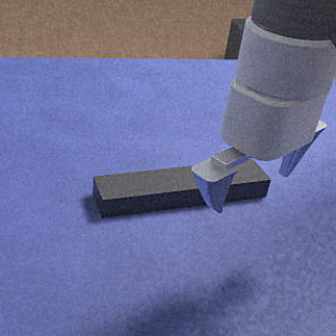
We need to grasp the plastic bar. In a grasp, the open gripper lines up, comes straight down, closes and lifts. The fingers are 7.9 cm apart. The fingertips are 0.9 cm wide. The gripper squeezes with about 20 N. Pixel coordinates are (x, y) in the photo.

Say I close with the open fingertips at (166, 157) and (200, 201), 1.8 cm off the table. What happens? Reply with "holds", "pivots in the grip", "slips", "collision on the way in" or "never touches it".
holds
